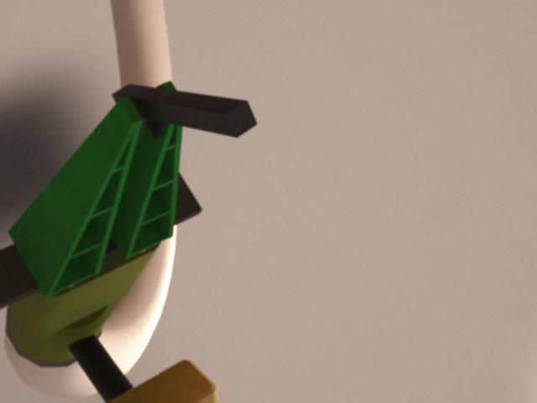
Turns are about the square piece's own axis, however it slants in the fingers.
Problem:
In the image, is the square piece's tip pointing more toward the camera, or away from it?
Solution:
Toward
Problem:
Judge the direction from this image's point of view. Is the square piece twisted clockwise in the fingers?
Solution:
No
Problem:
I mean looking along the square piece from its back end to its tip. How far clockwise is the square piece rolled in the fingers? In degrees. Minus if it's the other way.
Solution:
+10.6
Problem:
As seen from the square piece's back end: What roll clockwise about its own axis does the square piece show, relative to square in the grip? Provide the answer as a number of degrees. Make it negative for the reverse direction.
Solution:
+10.6
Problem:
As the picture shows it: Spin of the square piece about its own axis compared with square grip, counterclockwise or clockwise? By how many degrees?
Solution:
Counterclockwise, 10.6°
